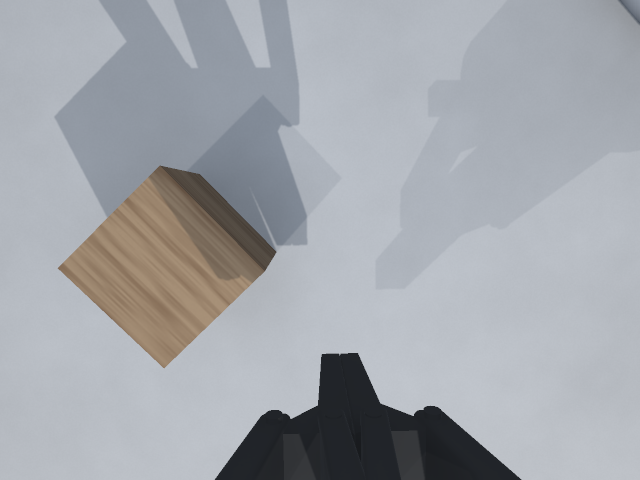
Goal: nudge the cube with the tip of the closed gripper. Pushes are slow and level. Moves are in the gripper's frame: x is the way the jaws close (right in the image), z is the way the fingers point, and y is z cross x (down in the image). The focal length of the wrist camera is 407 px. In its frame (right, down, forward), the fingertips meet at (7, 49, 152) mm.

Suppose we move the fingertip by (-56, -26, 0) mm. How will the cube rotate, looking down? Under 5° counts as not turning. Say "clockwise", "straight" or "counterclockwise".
clockwise

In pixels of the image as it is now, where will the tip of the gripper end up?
(183, 307)

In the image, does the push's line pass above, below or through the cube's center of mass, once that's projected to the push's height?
Below it

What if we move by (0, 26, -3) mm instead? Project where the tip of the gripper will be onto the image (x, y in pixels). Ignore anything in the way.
(341, 442)
